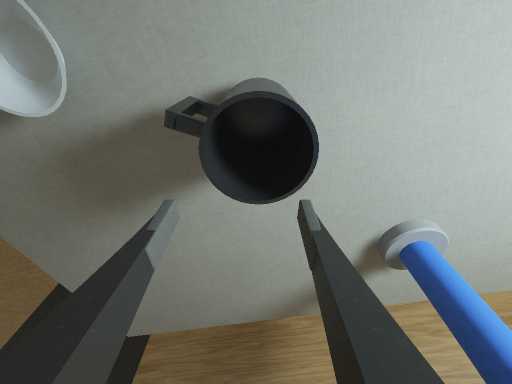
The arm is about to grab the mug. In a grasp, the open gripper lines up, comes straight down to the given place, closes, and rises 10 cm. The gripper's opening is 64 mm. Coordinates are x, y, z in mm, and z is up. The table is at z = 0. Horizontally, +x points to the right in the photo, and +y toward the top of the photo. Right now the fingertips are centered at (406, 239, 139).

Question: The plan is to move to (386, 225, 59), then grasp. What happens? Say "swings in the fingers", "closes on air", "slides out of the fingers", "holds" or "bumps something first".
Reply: holds

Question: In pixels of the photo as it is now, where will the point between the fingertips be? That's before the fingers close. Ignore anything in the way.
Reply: (223, 166)

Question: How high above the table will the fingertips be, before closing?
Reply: 59 mm
